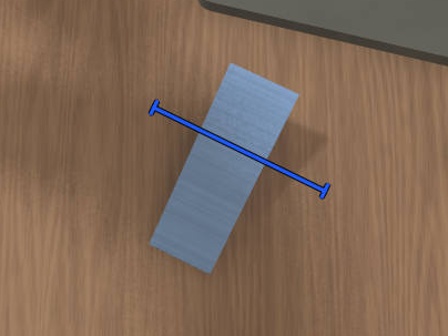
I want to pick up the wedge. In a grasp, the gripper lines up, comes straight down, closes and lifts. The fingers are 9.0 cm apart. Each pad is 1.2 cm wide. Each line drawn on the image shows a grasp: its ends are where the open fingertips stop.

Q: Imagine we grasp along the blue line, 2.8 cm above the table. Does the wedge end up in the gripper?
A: Yes
